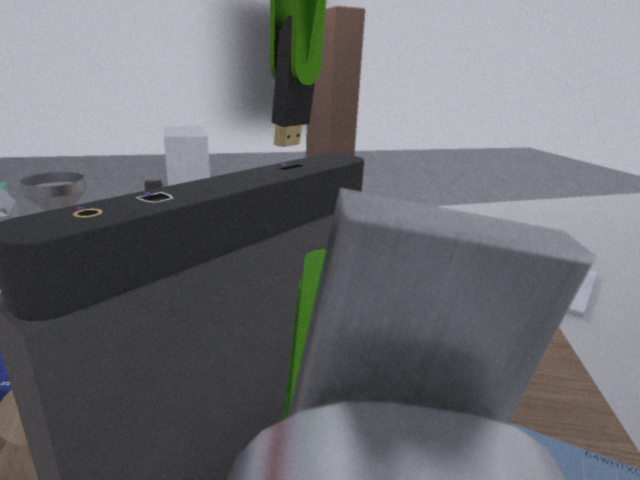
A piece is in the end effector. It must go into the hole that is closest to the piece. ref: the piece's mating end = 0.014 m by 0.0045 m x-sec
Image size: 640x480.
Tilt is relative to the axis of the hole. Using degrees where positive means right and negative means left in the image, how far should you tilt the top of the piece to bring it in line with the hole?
-6°

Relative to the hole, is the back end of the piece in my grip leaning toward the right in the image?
Yes

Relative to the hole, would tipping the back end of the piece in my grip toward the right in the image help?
No

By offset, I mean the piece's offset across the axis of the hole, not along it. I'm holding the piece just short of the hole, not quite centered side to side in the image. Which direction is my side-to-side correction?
Rightward.

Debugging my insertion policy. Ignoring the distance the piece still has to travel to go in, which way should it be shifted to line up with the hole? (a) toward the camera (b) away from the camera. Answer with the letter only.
b

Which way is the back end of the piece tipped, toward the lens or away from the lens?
Toward the lens

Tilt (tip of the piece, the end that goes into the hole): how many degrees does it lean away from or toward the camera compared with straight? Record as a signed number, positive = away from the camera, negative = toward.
5°

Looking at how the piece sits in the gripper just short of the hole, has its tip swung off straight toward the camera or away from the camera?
Its tip has swung 5° away from the camera.
